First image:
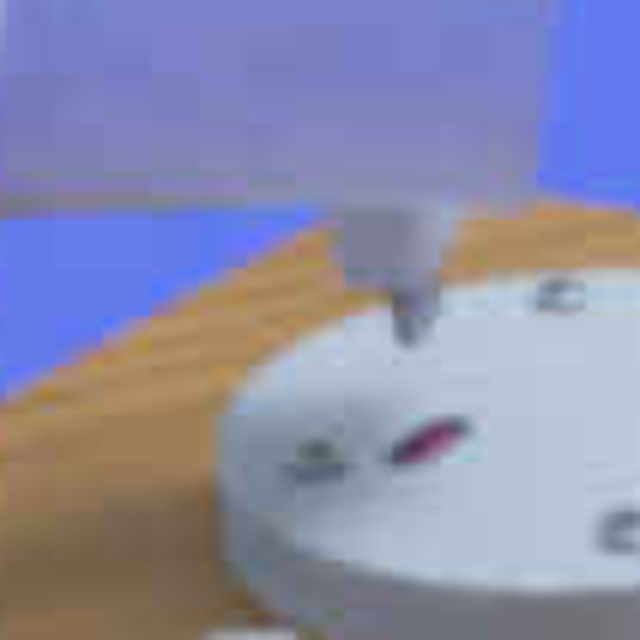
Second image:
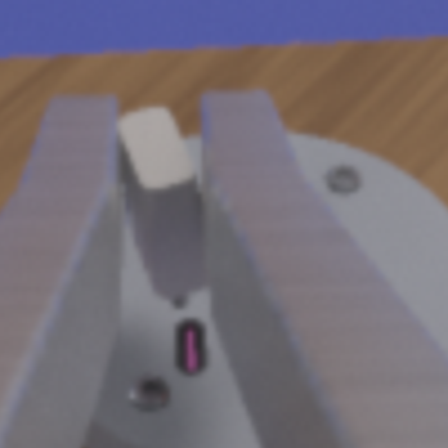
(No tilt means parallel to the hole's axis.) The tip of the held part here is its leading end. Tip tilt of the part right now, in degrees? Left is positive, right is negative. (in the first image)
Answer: -5.5°
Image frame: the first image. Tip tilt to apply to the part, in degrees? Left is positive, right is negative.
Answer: +5.5°
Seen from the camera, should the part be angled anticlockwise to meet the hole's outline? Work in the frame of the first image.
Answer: No
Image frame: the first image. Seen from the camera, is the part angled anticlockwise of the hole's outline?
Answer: Yes
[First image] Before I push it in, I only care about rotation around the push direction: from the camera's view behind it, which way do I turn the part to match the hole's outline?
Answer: Clockwise
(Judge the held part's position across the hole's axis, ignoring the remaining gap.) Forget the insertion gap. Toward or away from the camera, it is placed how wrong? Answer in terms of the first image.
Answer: Too far away from the camera
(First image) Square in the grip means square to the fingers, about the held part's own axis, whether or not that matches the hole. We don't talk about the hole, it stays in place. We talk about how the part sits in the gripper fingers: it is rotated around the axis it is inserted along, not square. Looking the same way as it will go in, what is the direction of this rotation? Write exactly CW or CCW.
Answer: CCW
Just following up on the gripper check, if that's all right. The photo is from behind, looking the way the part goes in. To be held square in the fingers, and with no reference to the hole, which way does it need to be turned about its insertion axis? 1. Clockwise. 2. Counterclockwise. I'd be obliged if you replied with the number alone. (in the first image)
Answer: 1
